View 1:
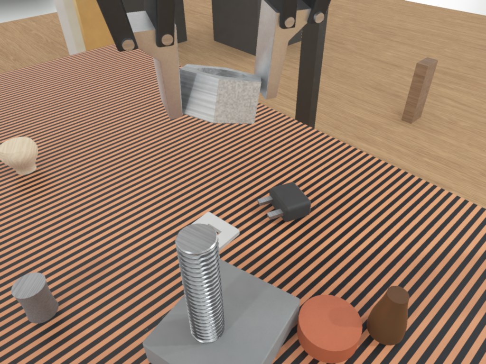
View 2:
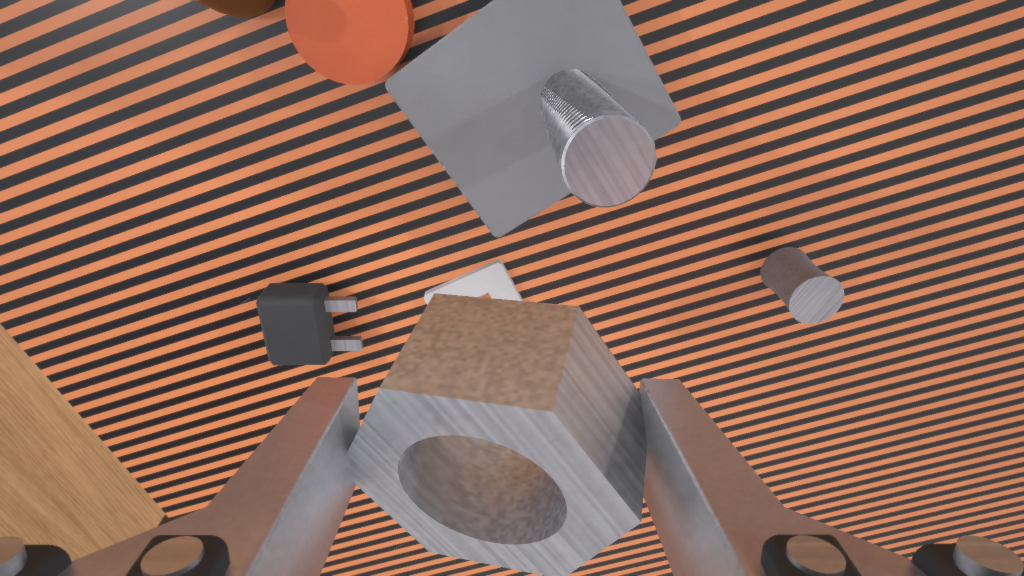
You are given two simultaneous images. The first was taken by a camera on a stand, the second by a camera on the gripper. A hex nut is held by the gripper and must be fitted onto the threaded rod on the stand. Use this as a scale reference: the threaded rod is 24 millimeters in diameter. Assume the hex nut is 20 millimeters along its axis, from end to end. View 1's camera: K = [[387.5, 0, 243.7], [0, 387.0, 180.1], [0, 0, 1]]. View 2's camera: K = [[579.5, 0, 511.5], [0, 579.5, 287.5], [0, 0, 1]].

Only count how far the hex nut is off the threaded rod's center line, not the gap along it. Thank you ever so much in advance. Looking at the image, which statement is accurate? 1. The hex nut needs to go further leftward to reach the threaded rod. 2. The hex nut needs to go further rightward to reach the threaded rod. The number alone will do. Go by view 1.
1

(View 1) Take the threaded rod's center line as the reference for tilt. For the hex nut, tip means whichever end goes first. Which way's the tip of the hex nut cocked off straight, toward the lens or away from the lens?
Toward

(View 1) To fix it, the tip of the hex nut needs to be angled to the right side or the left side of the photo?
It needs to be angled to the right side.

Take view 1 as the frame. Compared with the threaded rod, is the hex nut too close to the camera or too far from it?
Too far

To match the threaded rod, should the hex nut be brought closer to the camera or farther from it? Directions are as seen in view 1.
Closer

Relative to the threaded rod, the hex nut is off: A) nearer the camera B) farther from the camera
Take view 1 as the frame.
B
